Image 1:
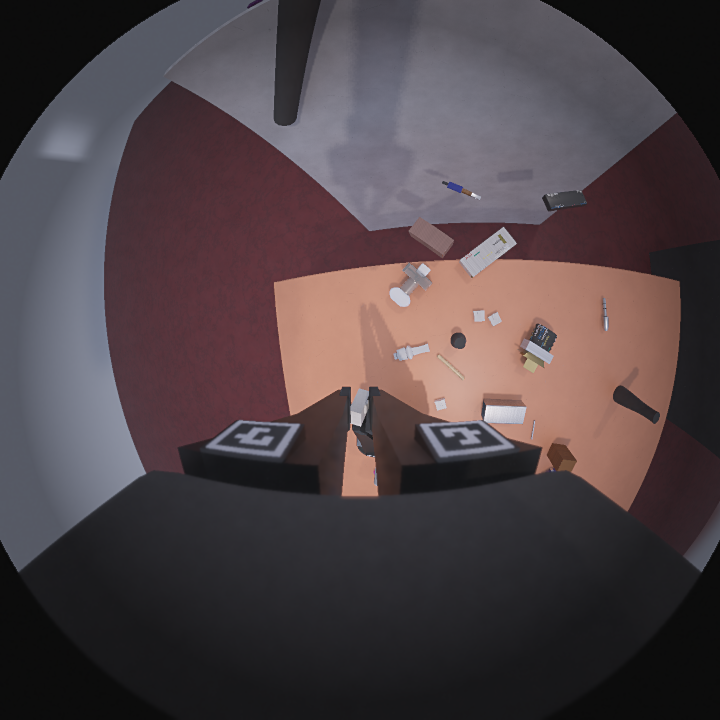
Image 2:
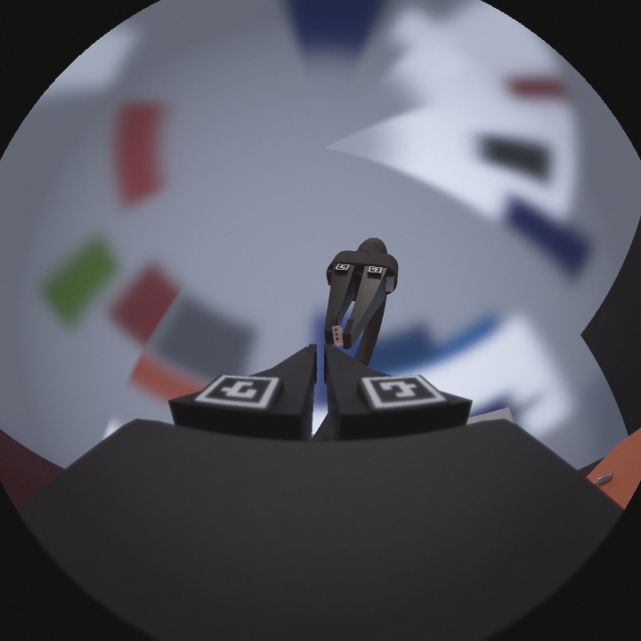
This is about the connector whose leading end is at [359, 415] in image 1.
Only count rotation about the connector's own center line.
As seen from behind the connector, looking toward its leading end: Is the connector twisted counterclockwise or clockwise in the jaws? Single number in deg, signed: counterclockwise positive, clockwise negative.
-20

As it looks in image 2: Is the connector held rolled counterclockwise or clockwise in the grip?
counterclockwise

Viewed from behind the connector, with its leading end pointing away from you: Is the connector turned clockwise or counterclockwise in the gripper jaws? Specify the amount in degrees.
20° clockwise

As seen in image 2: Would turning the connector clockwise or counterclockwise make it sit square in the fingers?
clockwise

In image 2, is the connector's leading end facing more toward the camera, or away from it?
toward
